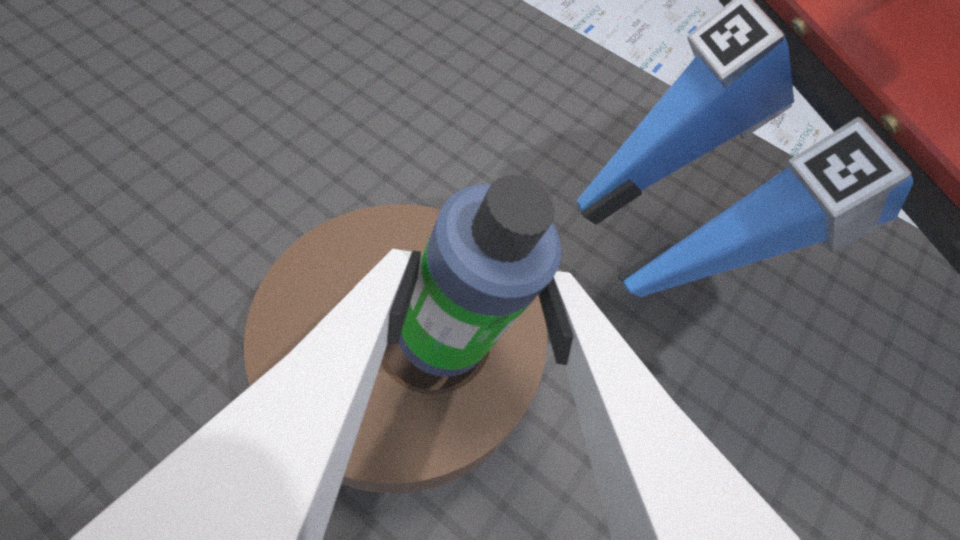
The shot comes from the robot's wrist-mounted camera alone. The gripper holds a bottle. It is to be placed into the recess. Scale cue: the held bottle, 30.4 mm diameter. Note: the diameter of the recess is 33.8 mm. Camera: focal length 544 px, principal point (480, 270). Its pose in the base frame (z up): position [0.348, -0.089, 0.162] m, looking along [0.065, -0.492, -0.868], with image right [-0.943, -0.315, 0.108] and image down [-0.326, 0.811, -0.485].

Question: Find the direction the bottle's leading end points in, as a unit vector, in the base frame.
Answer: [0.17, 0.05, -0.98]

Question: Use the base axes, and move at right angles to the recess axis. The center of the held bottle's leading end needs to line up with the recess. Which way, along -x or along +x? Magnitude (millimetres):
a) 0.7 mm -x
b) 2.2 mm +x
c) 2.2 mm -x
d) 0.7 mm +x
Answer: b

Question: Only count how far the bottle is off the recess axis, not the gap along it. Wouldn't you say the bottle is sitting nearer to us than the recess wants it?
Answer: No

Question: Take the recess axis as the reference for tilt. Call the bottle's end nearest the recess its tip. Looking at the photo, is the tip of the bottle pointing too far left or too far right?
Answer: It's pointing too far left.

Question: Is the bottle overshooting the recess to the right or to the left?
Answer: right

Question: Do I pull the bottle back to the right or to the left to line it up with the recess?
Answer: left

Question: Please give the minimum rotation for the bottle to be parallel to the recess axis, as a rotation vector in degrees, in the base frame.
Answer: [-3, 10, 0]
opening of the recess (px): (433, 337)
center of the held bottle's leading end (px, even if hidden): (441, 332)
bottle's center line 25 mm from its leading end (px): (461, 300)
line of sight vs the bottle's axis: 25°
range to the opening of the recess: 18.0 cm
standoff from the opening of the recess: 2.5 mm
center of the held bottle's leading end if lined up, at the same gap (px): (433, 334)
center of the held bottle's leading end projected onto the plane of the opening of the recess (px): (441, 335)
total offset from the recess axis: 2.6 mm
